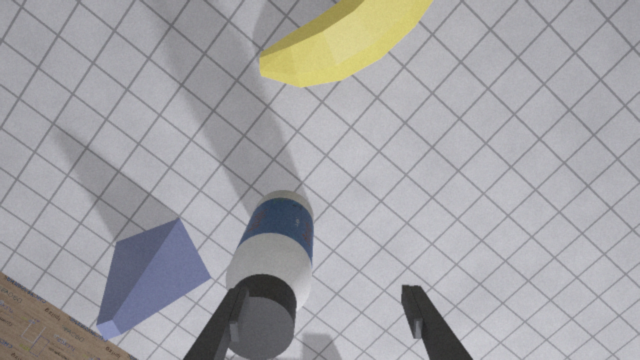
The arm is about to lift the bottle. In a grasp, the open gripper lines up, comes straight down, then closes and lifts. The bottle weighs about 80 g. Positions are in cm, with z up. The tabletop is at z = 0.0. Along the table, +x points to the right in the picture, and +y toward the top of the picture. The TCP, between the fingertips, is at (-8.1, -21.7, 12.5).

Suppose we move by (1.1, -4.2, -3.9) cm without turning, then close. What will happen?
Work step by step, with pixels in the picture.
Open fingertips: (295, 328) and (403, 326)
Their height above the table: 8.6 cm
Way in: clear.
Between the pads: nothing. They close 0.6 cm to the side of it.
Answer: The fingers miss it, and close on air.

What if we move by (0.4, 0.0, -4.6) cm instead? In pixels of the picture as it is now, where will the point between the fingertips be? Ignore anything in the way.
(332, 233)

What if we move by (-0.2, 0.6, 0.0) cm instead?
(319, 277)

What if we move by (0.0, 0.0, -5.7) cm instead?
(323, 223)
